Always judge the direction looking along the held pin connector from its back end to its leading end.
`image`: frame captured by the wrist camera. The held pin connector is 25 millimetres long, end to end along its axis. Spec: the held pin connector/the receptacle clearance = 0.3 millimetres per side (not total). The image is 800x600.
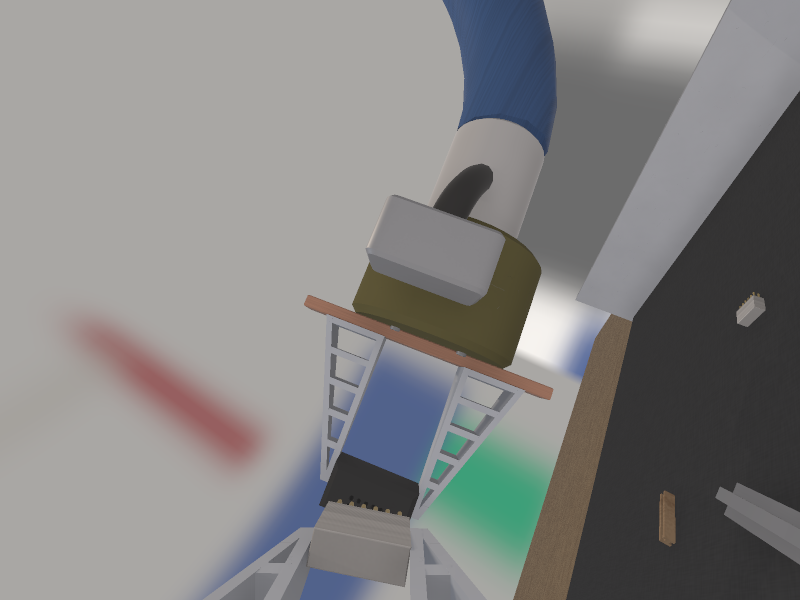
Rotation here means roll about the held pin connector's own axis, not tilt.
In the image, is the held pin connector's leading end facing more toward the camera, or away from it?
Away
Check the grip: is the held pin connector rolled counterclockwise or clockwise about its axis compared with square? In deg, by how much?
10° clockwise
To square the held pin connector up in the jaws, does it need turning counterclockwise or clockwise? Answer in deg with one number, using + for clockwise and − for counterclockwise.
-10
